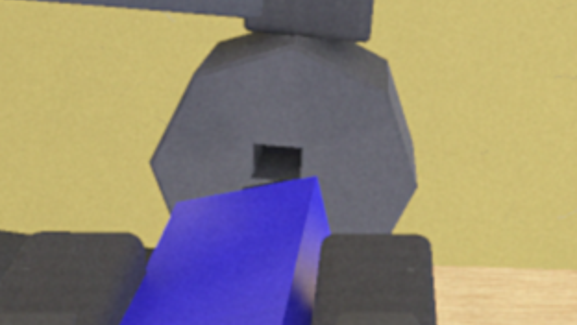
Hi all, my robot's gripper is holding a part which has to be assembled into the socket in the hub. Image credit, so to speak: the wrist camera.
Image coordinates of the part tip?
x=269, y=197

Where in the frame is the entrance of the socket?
x=276, y=163

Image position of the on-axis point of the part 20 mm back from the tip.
x=247, y=266

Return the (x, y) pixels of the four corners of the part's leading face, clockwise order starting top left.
x=242, y=186, x=287, y=178, x=295, y=208, x=250, y=217

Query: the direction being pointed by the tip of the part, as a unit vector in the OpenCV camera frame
[-0.10, -0.32, 0.94]

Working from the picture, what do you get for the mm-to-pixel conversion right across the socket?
8.8

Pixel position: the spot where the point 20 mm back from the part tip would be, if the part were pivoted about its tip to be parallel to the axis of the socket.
x=247, y=266

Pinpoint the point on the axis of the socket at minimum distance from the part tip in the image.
x=267, y=191

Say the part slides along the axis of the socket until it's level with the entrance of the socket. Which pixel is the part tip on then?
x=278, y=169

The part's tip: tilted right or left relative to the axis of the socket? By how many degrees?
0°

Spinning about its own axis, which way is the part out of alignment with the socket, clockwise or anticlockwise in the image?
It's out anticlockwise.

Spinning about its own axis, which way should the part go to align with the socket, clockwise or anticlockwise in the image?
It should go clockwise.

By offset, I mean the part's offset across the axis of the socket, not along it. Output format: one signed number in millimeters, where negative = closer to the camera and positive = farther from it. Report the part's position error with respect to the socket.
0.7
